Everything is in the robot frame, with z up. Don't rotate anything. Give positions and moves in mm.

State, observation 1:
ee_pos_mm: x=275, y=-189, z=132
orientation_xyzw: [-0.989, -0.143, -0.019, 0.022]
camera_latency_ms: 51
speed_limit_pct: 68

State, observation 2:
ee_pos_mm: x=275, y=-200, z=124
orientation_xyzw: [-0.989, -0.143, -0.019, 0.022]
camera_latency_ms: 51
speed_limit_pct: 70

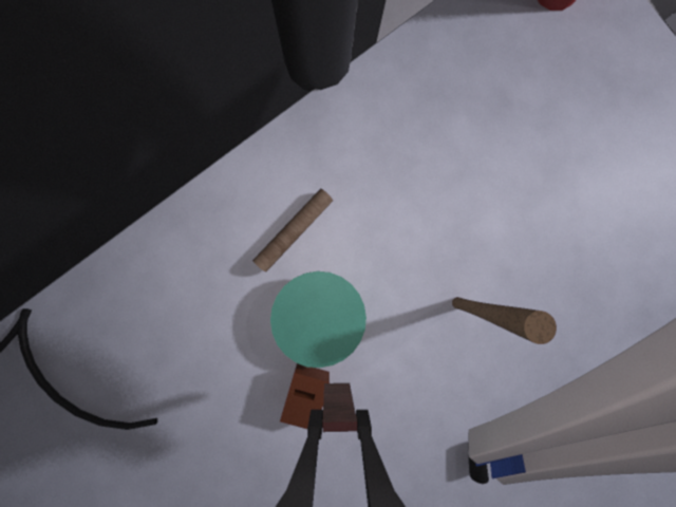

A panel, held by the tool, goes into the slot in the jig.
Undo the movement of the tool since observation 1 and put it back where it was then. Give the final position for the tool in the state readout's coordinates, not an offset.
x=275, y=-189, z=132
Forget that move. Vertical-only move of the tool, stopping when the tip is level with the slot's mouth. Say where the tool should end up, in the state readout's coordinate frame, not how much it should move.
x=275, y=-200, z=68
